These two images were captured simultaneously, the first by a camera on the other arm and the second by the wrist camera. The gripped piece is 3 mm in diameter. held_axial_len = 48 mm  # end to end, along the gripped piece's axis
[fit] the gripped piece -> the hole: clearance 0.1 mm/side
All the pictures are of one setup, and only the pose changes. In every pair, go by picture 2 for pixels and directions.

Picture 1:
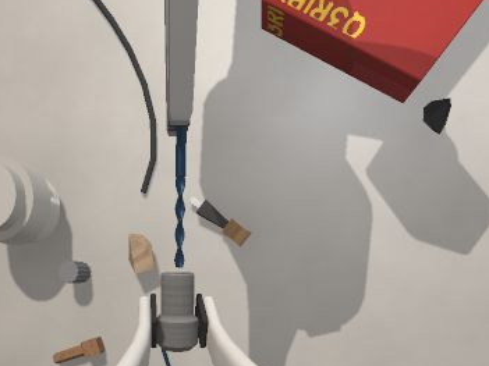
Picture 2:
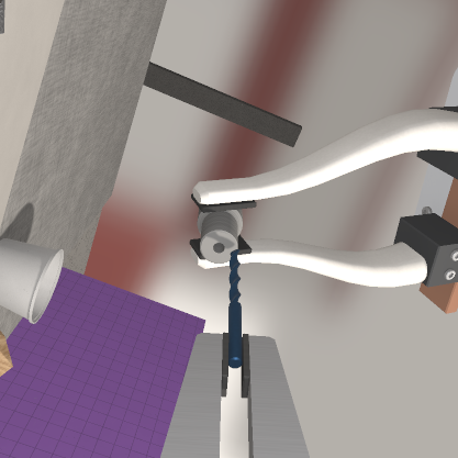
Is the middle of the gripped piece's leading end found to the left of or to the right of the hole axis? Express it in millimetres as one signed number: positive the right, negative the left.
4.6
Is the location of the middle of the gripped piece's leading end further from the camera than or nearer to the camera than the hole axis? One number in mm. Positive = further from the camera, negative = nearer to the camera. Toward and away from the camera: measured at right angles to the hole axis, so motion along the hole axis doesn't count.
0.2
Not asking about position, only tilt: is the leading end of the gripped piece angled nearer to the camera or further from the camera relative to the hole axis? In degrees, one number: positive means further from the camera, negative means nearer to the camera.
0

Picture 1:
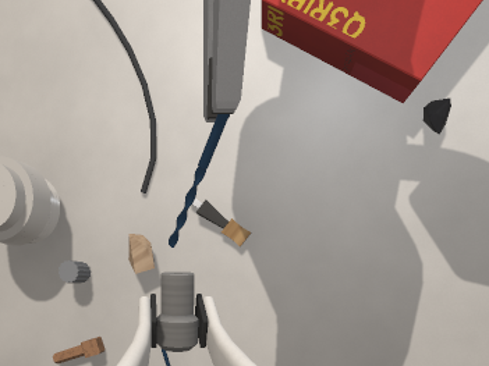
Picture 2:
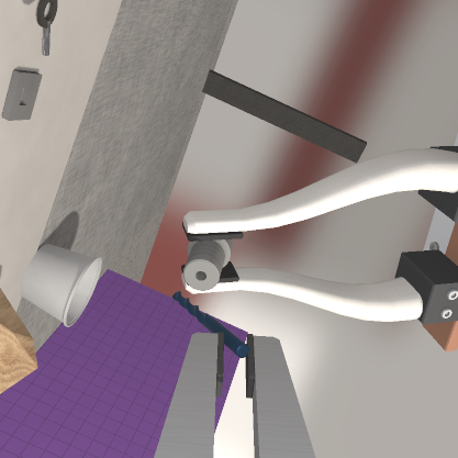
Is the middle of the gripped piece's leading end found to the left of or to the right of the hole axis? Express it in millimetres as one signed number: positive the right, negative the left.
-4.8
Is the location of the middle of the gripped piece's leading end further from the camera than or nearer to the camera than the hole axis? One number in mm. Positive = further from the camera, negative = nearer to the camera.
3.2
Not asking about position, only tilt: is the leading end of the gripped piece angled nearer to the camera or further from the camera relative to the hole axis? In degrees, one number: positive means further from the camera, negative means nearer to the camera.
26

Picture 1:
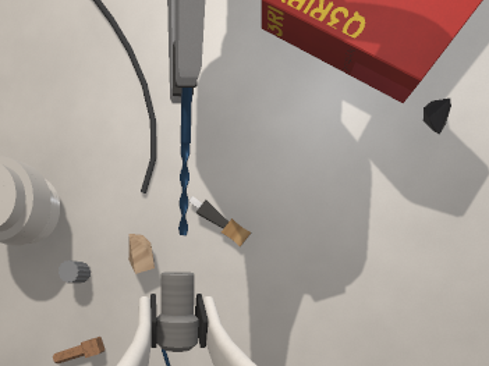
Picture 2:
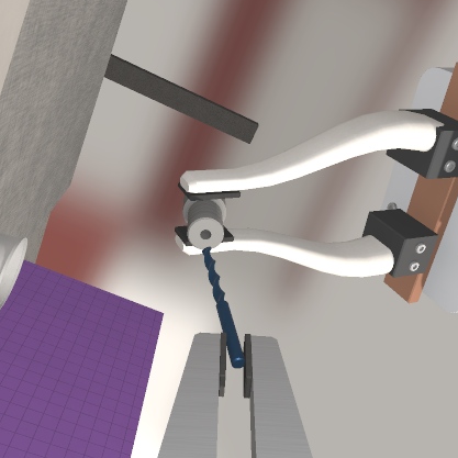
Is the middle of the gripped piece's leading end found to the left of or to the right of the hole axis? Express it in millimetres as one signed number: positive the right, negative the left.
0.1
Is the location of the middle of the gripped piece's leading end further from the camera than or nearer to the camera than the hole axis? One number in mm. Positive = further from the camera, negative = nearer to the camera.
-1.6
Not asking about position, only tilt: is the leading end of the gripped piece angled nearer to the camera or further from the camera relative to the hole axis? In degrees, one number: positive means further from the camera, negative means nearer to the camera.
-1
